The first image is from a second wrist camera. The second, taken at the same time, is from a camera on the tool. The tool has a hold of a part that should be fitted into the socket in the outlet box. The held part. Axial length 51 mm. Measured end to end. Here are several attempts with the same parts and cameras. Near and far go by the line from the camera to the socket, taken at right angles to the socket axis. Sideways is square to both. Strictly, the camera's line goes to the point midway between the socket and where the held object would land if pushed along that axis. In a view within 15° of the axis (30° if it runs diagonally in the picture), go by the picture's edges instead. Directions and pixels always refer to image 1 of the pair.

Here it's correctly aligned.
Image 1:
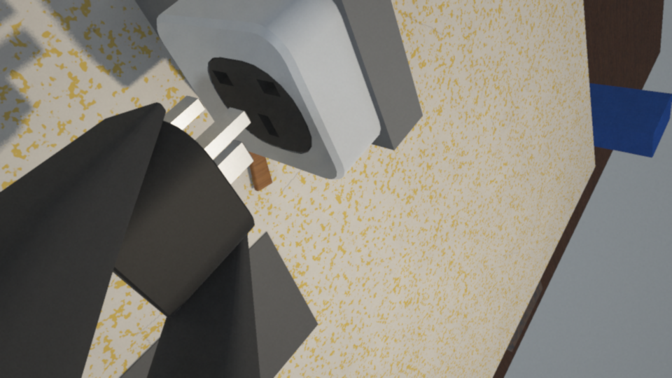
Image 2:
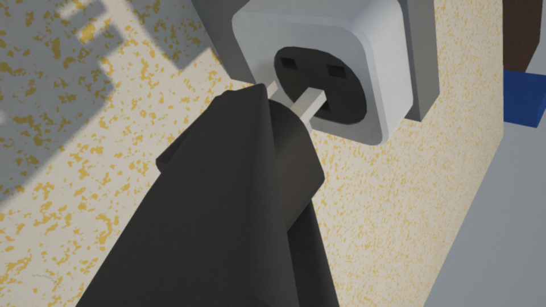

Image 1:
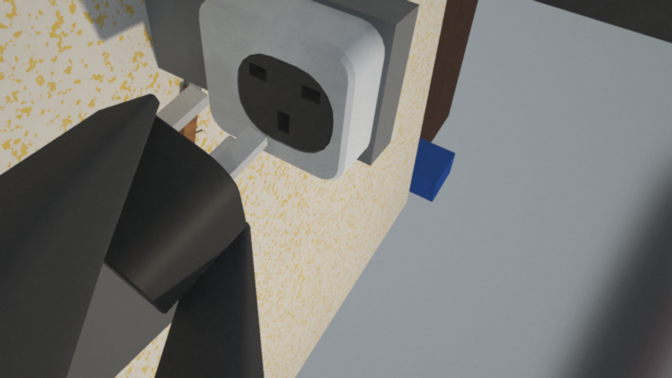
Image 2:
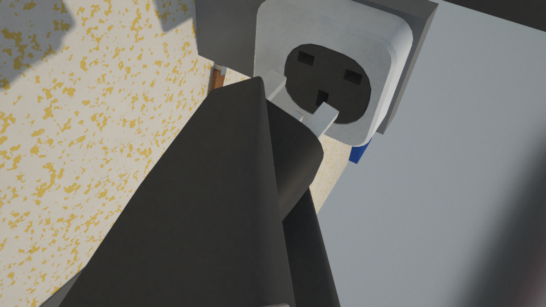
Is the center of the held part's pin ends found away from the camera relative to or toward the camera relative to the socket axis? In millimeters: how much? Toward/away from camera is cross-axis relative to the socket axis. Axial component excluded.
9.1 mm toward
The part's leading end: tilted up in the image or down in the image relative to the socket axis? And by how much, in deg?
5° up
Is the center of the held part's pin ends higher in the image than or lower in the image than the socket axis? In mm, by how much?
3.7 mm higher
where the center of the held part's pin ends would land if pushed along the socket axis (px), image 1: [290, 86]
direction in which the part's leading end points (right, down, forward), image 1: [0.59, -0.70, 0.40]
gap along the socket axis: 30.1 mm

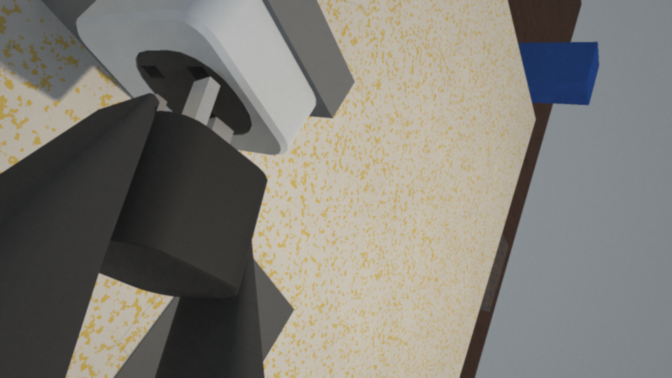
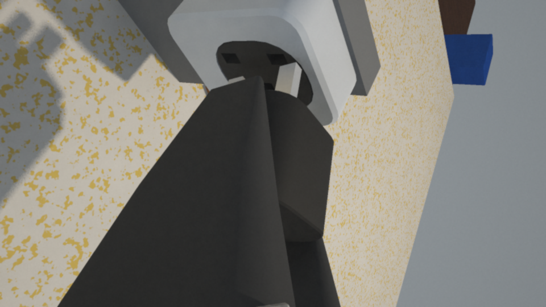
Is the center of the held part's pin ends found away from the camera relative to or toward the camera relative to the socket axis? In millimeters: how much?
8.4 mm toward
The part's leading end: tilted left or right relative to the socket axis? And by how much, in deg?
14° left
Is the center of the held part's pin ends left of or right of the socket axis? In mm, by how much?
5.1 mm right
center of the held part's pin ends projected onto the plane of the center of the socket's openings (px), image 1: [214, 96]
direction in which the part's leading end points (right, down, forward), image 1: [0.17, -0.88, 0.45]
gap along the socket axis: 5.7 mm

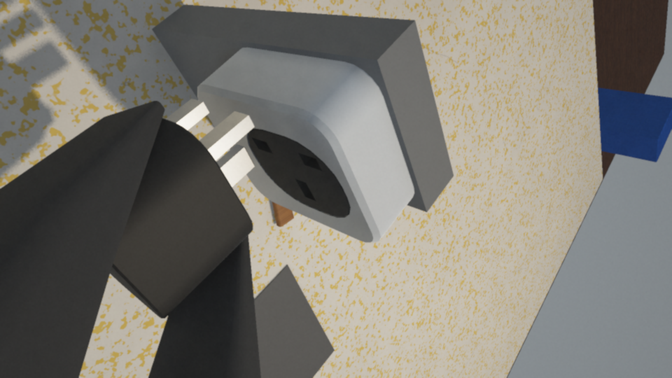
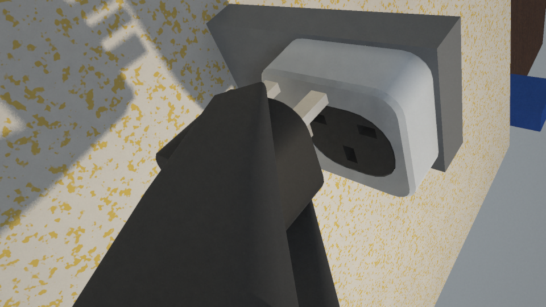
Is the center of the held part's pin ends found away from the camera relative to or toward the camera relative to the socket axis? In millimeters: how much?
2.5 mm toward
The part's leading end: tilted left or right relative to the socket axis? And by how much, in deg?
3° right
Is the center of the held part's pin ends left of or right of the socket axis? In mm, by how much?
21.6 mm left
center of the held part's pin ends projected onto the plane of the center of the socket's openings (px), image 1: [248, 124]
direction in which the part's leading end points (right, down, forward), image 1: [0.62, -0.66, 0.43]
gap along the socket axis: 5.7 mm

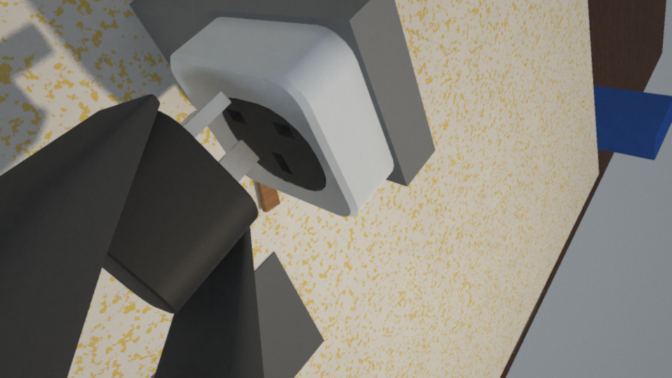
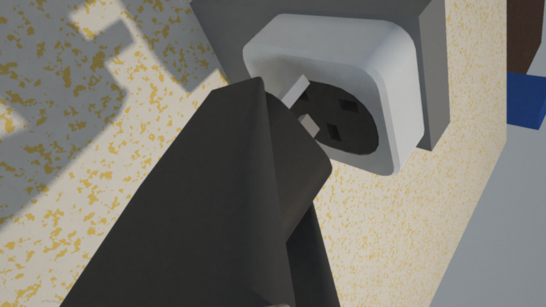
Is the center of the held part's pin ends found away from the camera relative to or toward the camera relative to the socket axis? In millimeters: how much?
1.3 mm away
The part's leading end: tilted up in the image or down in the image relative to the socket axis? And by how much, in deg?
2° up
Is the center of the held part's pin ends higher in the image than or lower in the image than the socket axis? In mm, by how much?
11.7 mm higher
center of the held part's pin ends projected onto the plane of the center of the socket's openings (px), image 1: [244, 120]
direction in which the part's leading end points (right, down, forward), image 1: [0.55, -0.70, 0.45]
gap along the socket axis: 5.4 mm
